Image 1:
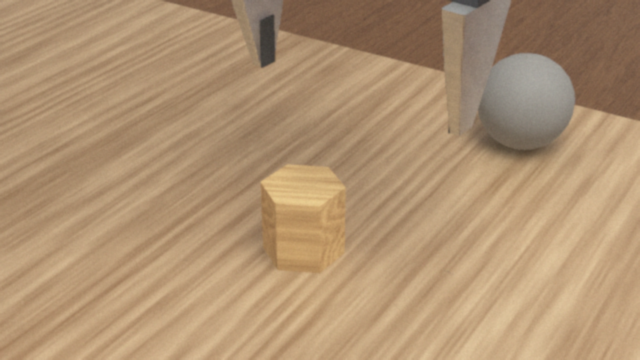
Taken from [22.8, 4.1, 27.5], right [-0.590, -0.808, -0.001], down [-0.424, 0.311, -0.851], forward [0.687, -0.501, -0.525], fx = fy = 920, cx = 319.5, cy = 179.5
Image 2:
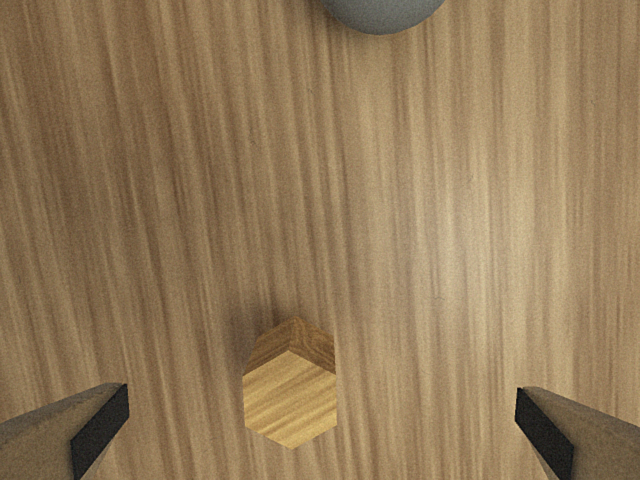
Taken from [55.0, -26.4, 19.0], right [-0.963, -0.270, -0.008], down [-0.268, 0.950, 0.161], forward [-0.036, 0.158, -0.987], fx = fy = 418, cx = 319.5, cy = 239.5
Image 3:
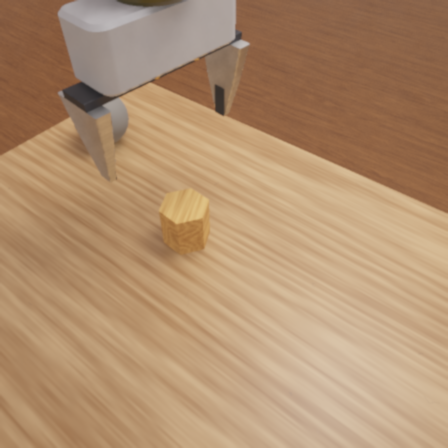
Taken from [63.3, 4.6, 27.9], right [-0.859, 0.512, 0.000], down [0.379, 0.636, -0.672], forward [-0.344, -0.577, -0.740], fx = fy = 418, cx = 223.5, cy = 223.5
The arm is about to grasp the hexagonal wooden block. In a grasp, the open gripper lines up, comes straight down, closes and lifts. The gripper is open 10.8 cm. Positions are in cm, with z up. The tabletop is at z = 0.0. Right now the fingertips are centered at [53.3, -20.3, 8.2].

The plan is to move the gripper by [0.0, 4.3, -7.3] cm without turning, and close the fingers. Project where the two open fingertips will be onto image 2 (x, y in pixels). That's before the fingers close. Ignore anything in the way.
[181, 398] and [412, 400]

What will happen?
It's held firmly, and lifts cleanly.
